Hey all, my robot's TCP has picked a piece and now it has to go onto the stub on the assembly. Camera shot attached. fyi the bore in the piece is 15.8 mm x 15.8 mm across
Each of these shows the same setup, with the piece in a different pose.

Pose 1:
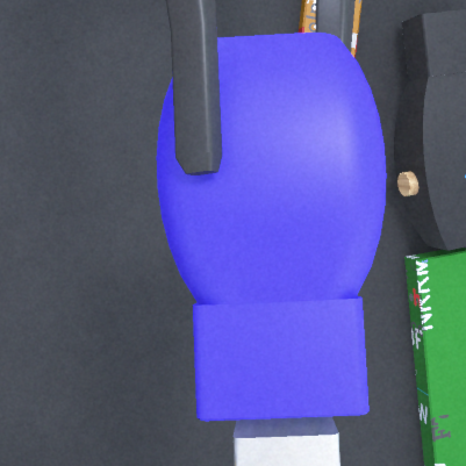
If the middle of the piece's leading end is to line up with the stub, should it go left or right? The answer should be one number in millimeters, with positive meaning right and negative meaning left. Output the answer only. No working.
0.3
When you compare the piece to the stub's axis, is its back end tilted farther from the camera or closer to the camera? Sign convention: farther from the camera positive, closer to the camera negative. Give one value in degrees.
0
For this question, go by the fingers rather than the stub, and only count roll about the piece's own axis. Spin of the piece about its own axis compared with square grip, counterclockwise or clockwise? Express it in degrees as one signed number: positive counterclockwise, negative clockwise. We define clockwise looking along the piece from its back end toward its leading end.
30
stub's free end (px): [284, 423]
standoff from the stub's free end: 3.4 mm

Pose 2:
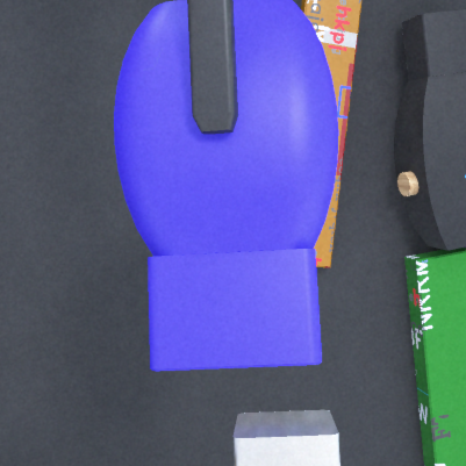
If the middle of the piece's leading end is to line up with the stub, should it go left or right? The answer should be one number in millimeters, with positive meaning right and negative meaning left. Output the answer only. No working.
5.9
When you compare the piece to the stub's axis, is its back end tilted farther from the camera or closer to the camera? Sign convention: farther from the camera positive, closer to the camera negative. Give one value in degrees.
4
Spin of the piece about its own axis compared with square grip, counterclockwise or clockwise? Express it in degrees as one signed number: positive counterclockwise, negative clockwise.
7
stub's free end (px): [284, 423]
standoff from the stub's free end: 9.6 mm

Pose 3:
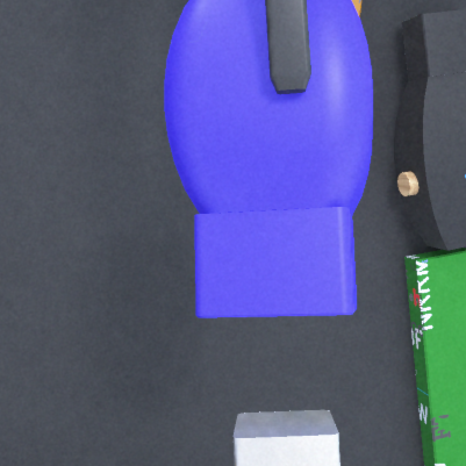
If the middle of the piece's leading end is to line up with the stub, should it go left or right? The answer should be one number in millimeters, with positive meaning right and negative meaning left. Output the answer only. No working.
-0.6
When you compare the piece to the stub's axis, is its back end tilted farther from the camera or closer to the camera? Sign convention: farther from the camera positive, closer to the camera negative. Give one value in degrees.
2
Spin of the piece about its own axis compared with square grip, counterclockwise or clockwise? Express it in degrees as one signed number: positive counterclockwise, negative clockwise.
-9
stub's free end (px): [284, 423]
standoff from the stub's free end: 15.7 mm

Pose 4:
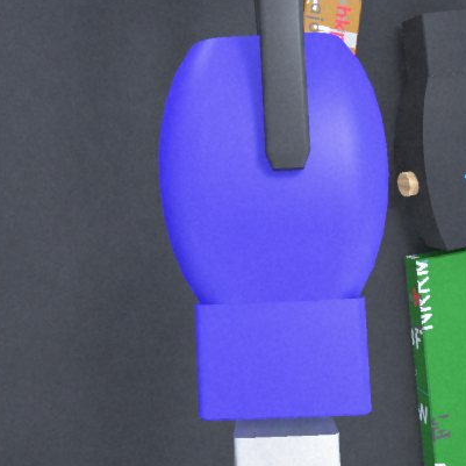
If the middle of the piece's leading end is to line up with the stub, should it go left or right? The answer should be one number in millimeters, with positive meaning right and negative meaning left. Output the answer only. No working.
0.0
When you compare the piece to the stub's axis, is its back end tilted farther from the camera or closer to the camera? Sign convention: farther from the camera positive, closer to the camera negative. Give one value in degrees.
0
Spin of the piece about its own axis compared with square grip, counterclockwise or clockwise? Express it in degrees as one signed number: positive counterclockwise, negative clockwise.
0
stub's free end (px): [284, 423]
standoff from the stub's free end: 3.4 mm

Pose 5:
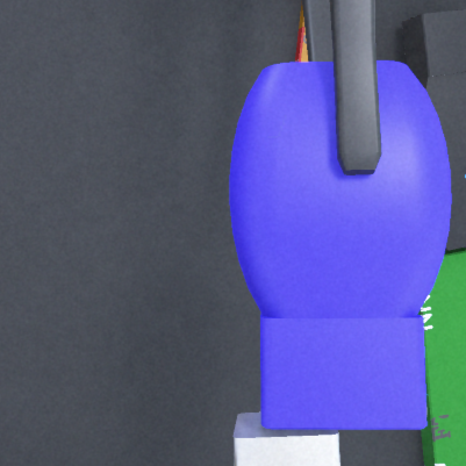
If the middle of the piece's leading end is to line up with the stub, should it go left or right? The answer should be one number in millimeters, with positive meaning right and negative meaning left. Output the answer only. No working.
-7.9
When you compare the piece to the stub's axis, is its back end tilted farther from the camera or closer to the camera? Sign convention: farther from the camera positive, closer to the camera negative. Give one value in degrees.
0
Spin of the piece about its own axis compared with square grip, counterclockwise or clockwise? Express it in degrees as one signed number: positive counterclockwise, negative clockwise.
0
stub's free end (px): [284, 423]
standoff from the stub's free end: 0.6 mm

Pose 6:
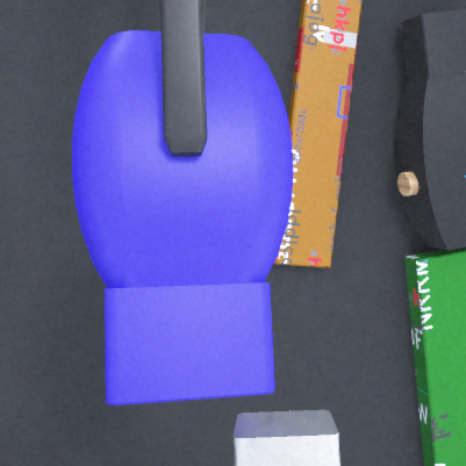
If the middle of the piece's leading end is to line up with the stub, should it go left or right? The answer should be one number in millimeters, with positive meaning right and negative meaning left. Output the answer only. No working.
14.6
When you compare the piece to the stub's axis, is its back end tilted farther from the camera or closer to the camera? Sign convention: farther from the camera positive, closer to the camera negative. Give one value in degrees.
3
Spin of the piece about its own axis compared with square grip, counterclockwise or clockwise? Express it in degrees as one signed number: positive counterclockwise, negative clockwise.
8
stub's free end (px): [284, 423]
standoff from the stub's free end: 5.4 mm

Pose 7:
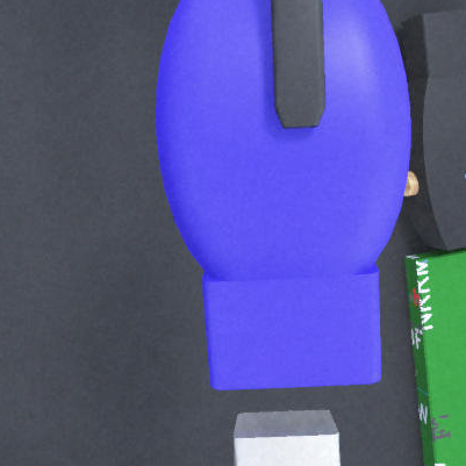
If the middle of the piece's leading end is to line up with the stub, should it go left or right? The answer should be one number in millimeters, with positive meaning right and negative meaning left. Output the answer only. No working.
-1.7
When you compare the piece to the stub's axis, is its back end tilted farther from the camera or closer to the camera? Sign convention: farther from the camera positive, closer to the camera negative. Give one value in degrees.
-16
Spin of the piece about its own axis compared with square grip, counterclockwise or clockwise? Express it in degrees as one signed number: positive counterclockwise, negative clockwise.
0
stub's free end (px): [284, 423]
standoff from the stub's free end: 10.2 mm
